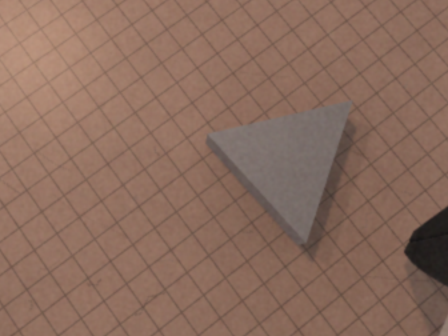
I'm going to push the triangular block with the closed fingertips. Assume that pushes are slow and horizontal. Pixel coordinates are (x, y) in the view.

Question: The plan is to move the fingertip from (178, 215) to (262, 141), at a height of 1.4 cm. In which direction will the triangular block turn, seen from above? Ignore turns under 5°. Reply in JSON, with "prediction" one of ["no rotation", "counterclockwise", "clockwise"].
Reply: {"prediction": "clockwise"}
